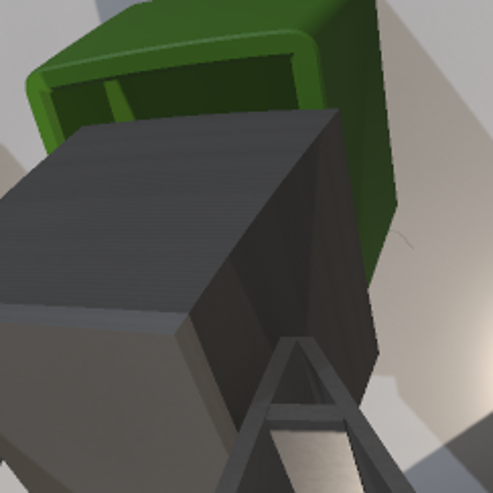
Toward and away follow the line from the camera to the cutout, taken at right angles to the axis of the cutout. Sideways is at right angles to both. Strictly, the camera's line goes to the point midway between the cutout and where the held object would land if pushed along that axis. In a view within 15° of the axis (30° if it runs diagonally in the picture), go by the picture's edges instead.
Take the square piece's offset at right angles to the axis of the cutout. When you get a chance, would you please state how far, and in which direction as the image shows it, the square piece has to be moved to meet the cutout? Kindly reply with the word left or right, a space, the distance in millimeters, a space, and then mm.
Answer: left 9 mm
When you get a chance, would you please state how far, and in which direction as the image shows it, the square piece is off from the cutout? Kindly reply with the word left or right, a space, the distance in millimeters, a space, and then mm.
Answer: right 9 mm
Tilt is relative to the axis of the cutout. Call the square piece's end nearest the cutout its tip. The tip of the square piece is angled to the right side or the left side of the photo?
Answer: It is angled to the right side.
